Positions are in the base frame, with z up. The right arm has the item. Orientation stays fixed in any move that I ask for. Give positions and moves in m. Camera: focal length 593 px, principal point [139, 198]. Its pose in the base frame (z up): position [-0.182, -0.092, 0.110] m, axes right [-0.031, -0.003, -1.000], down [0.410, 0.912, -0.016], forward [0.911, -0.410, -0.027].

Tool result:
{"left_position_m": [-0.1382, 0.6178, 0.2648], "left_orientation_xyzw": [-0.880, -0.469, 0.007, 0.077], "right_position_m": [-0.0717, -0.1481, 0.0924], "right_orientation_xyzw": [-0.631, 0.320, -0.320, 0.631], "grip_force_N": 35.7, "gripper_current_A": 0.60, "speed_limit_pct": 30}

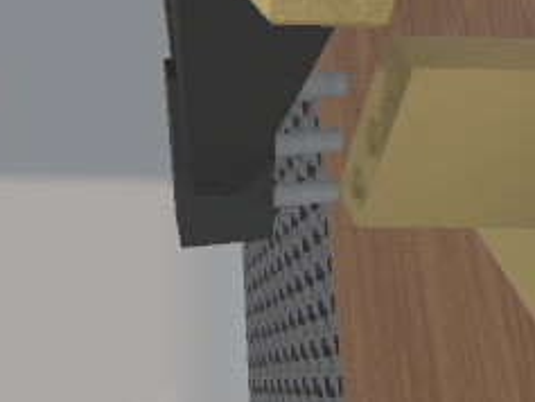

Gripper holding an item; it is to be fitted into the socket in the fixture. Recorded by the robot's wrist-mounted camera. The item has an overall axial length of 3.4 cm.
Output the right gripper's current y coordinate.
-0.1481 m
